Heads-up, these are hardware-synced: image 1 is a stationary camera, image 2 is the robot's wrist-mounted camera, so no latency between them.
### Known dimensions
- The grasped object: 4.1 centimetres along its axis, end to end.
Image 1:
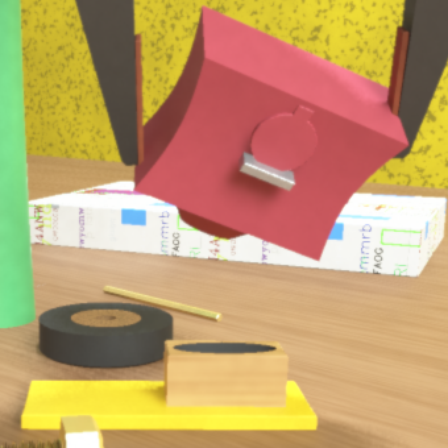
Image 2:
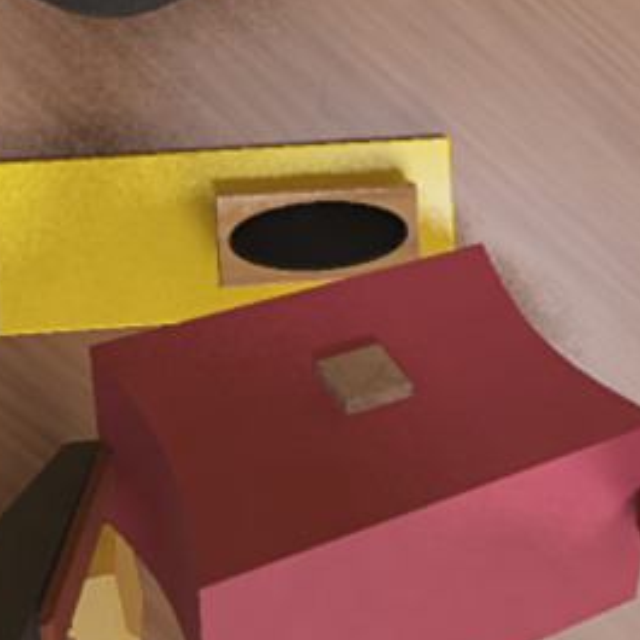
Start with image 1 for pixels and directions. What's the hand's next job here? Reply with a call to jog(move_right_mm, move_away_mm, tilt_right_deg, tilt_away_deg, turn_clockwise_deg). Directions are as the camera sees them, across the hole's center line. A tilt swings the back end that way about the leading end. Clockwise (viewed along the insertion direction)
jog(5.1, 8.4, -26, 27, 3)
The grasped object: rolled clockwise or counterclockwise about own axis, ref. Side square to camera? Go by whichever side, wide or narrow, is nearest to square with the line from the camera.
counterclockwise
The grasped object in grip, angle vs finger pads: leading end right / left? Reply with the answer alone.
left
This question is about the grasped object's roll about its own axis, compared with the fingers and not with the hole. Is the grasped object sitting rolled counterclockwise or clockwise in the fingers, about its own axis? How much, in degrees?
clockwise, 2°
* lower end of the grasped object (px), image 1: x=206, y=227
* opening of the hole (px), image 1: x=224, y=347
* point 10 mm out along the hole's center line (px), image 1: x=226, y=306
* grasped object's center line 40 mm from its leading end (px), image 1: x=301, y=77
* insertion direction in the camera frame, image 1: [-0.01, 0.97, 0.24]
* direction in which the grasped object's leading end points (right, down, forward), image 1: [-0.39, 0.67, 0.63]
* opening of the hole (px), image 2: x=318, y=235
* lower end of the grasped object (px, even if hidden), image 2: x=267, y=327
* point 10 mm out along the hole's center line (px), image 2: x=318, y=241
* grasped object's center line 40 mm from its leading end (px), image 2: x=443, y=588
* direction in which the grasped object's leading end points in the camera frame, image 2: [-0.46, -0.40, 0.79]
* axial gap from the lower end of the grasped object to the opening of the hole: 3.0 cm
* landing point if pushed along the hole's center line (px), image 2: x=277, y=295
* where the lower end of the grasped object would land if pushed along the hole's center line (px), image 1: x=202, y=357
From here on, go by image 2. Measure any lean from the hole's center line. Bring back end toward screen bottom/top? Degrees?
Toward screen top, 26°
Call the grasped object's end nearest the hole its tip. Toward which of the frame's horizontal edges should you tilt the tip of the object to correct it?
Toward the bottom edge
